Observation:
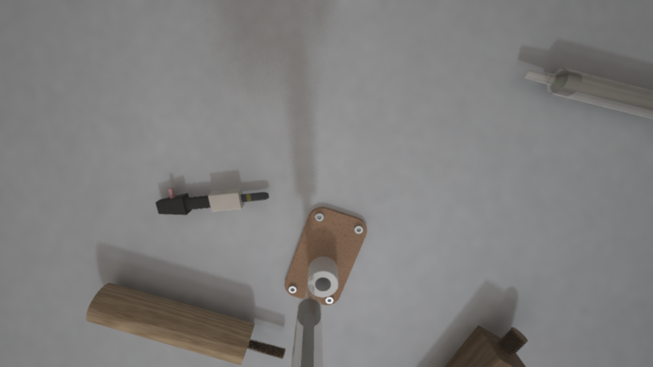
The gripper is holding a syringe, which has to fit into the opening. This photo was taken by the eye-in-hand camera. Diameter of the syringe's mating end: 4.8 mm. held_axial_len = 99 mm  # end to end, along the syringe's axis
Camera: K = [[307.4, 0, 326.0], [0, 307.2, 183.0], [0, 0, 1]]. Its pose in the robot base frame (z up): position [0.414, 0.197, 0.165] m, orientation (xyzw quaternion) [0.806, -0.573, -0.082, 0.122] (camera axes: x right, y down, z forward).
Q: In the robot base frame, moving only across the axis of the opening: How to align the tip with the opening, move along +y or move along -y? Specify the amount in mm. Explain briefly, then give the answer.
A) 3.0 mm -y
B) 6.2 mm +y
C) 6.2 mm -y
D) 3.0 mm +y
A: Move right ≈ 6.5 mm, along [0.29, -0.96, 0.00]
Move to the far side ≈ 0.0 mm, along [-0.96, -0.29, 0.00]
y: 6.5 × -0.96 + 0.0 × -0.29 = -6.2 mm
Final answer: C
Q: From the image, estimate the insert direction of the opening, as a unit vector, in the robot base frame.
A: [0.00, 0.00, -1.00]
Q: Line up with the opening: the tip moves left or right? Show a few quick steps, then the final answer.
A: Tip at (310, 287), opening at (323, 284)
Gap along the axis ≈ 3.0 mm
Pushed straight in, it lands at (310, 283)
Its miss has a component of 12.5 px left
Scale that way ≈ 1.92 px/mm
Offset = 12.5 / 1.92 = 6.5 mm
Final answer: right
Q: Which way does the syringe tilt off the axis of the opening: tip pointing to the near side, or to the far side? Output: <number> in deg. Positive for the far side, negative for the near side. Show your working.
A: If it were straight, the syringe would be seen about 36° from end-on
It's seen about 32° from end-on
Its tail end leans 36 - 32 = 4° to the near side, so its tip points to the far side
Final answer: 4
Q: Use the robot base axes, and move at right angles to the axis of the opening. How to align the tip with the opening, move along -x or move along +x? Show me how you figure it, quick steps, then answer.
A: Move right ≈ 6.5 mm, along [0.29, -0.96, 0.00]
Move to the far side ≈ 0.0 mm, along [-0.96, -0.29, 0.00]
x: 6.5 × 0.29 + 0.0 × -0.96 = 1.9 mm
Final answer: +x
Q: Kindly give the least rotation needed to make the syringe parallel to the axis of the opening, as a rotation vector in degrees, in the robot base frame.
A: [0, -4, 0]
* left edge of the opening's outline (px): (314, 284)
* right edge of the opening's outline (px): (331, 284)
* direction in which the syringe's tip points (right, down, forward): [-0.03, -0.23, 0.97]
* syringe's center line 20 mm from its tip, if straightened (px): (308, 314)
